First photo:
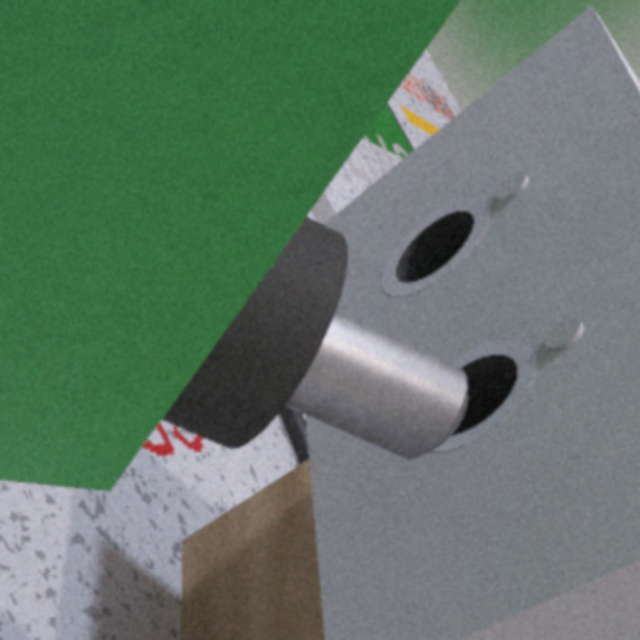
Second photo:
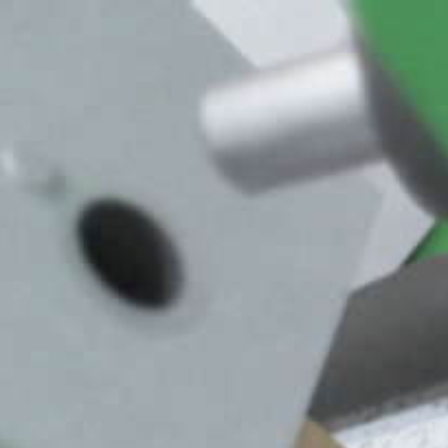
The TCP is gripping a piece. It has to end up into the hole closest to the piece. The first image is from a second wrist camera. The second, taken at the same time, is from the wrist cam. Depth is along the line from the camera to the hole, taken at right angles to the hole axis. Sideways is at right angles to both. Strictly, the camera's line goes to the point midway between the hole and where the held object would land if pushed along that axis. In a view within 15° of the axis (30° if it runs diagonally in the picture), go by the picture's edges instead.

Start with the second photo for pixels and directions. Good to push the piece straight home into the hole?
No. Swing the piece's rear end 19 deg up in the image and 4 deg toward the camera, pivoting on its tip. Shift the piece 1 mm down in the image and 6 mm toward the camera. Then push it straight in.
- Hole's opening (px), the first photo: (469, 395)
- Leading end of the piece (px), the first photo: (442, 419)
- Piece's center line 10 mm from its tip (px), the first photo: (293, 350)
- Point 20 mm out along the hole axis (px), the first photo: (270, 171)
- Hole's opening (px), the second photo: (132, 254)
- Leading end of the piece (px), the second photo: (225, 142)
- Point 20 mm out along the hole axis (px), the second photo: (417, 23)
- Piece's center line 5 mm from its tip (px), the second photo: (310, 118)
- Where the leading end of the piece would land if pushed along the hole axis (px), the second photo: (175, 183)
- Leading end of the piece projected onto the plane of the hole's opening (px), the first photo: (481, 460)
